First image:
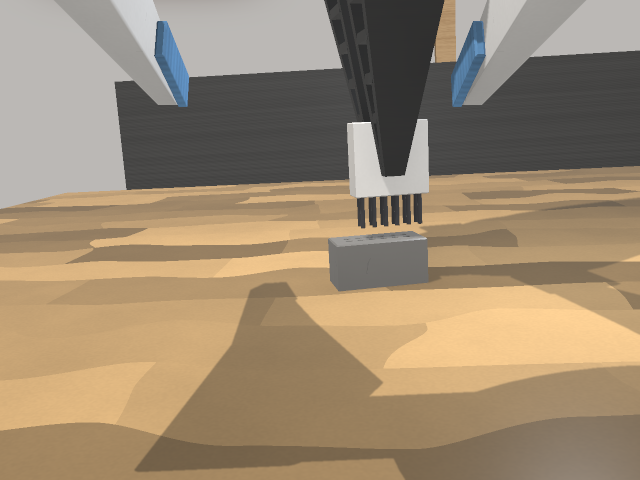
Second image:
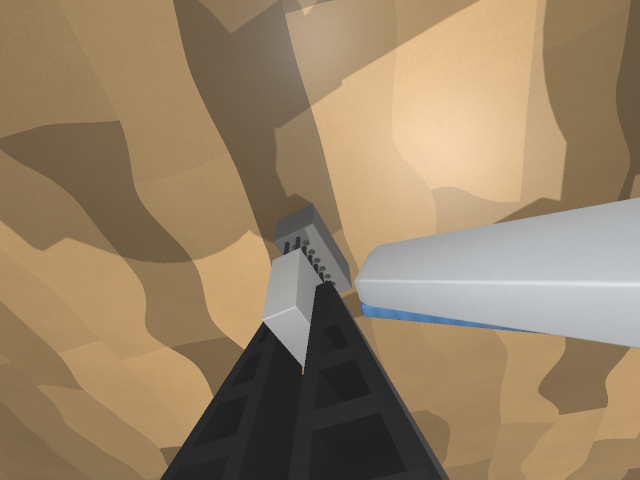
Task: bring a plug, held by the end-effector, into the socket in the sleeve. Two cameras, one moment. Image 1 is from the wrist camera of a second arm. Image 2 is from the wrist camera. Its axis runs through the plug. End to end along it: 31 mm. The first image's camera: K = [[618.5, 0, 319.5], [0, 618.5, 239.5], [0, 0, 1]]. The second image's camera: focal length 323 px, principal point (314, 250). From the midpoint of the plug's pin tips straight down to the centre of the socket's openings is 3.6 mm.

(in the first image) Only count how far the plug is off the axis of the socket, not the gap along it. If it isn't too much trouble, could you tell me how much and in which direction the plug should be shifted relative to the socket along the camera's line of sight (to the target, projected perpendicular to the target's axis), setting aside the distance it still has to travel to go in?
1.2 mm toward the camera
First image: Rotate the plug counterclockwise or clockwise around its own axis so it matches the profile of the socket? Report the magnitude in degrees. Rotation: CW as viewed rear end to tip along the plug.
0°
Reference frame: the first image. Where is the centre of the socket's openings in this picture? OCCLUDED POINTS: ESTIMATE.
(376, 237)
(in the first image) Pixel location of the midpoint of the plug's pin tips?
(390, 224)
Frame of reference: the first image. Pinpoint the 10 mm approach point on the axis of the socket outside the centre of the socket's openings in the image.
(375, 204)
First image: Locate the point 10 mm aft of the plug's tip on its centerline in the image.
(389, 191)
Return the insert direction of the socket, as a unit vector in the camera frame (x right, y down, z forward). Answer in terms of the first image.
[0.05, 0.98, 0.19]
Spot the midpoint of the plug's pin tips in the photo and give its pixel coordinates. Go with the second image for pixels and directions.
(307, 263)
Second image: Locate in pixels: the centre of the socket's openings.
(314, 266)
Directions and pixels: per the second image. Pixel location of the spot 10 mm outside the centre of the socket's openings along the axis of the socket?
(314, 287)
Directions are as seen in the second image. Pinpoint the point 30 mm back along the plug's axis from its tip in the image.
(305, 344)
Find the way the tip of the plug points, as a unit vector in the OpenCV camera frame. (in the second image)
[0.00, -0.55, 0.84]
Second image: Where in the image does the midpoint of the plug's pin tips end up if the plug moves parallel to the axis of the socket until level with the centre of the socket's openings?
(308, 256)
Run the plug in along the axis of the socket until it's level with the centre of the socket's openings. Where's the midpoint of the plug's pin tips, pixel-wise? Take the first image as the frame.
(390, 236)
